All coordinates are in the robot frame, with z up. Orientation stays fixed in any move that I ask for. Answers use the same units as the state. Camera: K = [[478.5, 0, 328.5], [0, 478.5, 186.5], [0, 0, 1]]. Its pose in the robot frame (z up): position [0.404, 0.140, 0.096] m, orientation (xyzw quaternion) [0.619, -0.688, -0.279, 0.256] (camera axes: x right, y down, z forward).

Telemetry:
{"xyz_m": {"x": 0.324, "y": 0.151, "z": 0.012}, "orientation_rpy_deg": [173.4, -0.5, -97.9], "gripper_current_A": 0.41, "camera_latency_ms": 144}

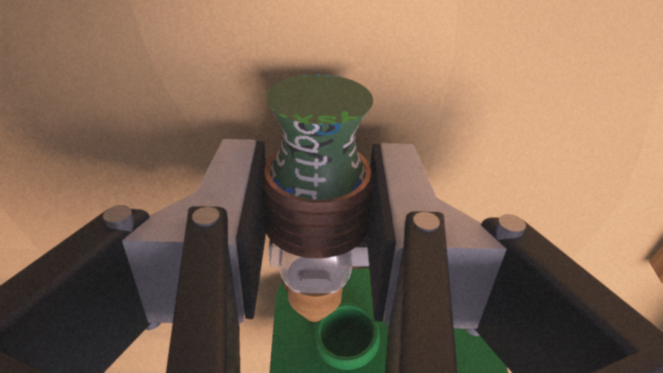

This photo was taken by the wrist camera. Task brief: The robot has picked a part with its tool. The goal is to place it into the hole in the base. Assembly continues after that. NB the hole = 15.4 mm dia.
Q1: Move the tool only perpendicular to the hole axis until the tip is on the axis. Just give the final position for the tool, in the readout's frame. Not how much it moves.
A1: {"x": 0.324, "y": 0.142, "z": 0.015}
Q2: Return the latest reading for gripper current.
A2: 0.41 A
